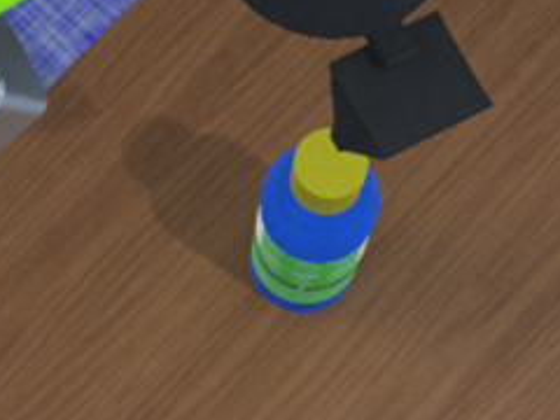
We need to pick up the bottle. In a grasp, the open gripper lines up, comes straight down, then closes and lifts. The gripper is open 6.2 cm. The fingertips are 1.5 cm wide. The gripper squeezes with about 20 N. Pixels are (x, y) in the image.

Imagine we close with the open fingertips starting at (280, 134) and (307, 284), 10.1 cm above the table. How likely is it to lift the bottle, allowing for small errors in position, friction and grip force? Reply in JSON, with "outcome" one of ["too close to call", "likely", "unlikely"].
{"outcome": "too close to call"}
